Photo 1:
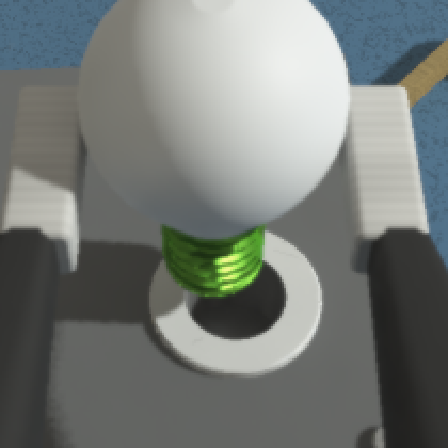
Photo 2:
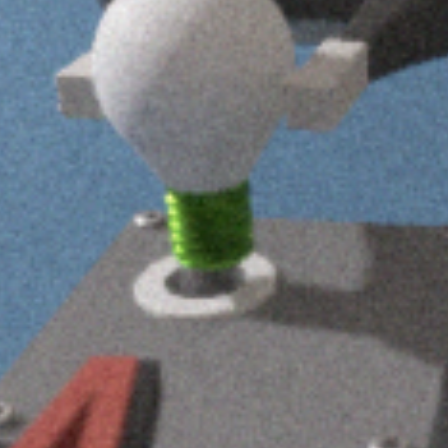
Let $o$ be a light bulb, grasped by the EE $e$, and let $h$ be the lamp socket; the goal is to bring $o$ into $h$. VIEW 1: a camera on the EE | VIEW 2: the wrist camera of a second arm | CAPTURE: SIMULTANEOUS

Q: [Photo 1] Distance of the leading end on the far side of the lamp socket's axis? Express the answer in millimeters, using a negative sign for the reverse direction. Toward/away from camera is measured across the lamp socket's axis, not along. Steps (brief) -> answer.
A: Photo 1: leading end at [213, 256], lamp socket at [235, 295]
Photo 2: leading end at [214, 252], lamp socket at [205, 279]
Let g be the gap along the axis, d the offset away from photo 1's camera, and s the offset to the right in photo 1
s ≈ -3.8 mm
In photo 1 it looks 6.3 mm out along the axis: 0.53 g + 0.84 d + 0.02 s = 6.3
In photo 2 it looks 5.0 mm out along the axis: 0.89 g - 0.41 d + 0.2 s = 5.0
Solving: g = 7.7 mm, d = 2.7 mm
=> 2.7

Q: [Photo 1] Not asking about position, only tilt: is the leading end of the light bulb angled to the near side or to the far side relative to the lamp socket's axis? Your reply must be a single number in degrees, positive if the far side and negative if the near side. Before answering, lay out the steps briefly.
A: If it were straight, the light bulb would be seen about 34° from end-on
It's seen about 34° from end-on
Its rear end leans 34 - 34 = 0°
=> 0
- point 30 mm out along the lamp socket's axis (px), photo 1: [238, 186]
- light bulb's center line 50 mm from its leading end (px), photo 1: [213, 41]
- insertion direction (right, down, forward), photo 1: [0.00, 0.66, 0.76]
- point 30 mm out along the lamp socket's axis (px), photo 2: [190, 143]
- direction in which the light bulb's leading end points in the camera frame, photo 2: [0.06, 0.90, 0.44]
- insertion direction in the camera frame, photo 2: [0.06, 0.90, 0.44]
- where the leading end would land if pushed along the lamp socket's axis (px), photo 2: [218, 286]
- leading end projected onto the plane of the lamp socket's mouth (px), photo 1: [213, 281]
